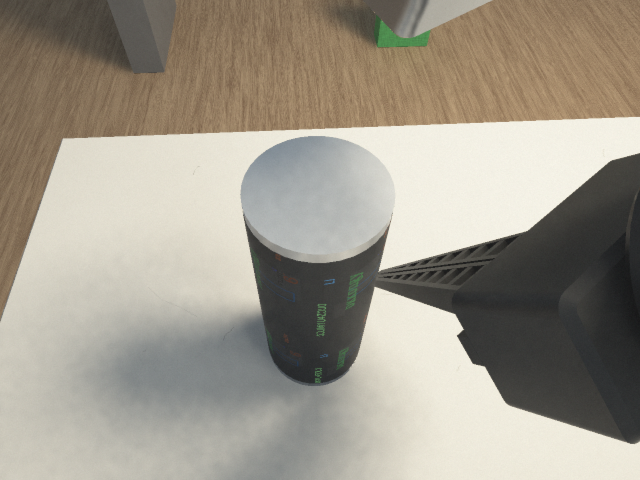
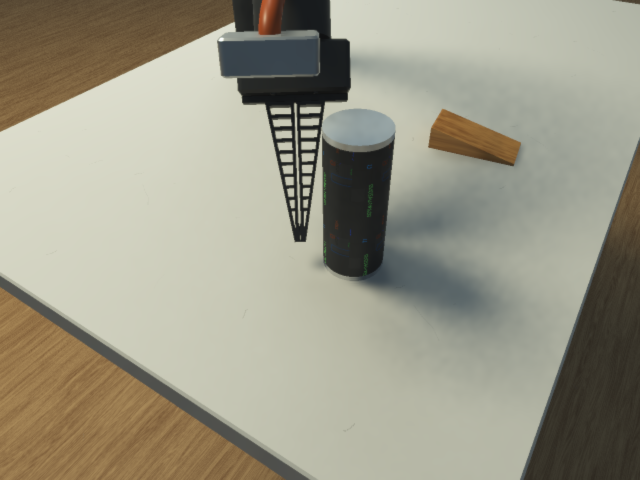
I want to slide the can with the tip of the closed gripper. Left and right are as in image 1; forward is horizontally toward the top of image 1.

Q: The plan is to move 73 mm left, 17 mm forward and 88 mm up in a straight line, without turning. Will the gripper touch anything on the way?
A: Yes
